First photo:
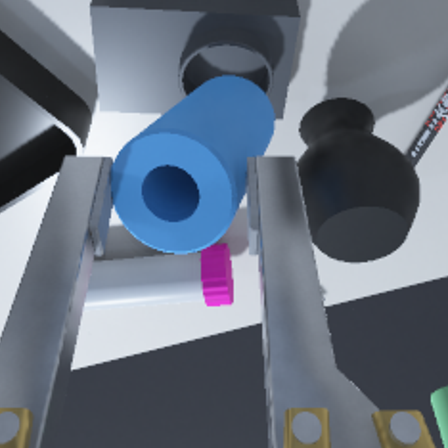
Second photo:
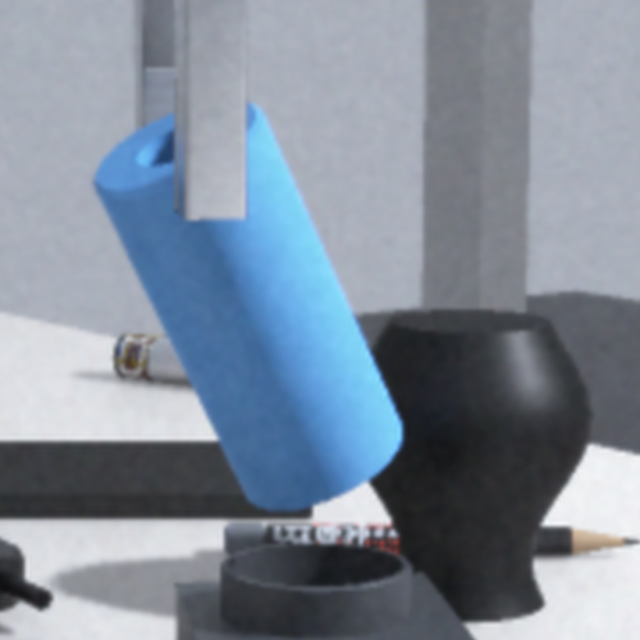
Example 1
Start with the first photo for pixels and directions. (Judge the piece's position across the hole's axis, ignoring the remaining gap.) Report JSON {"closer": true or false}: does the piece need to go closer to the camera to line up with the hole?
{"closer": true}
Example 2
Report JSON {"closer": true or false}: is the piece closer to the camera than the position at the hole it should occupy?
{"closer": false}
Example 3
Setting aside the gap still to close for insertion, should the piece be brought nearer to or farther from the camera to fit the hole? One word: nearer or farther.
nearer
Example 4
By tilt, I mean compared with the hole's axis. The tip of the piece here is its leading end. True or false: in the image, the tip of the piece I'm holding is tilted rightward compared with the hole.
True
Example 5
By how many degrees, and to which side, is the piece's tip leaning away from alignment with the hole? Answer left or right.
12 degrees, right
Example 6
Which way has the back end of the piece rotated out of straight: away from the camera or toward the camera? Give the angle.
Toward the camera, 26°
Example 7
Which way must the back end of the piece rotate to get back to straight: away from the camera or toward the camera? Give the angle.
Away from the camera, 26°
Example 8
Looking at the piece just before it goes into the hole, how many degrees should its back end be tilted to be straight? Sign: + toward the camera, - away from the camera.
-26°
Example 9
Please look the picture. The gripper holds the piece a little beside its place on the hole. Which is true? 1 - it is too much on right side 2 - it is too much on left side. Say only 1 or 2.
1
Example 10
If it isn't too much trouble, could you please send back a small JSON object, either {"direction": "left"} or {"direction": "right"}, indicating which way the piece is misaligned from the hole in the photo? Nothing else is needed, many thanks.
{"direction": "right"}
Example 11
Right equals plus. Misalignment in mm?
1 mm
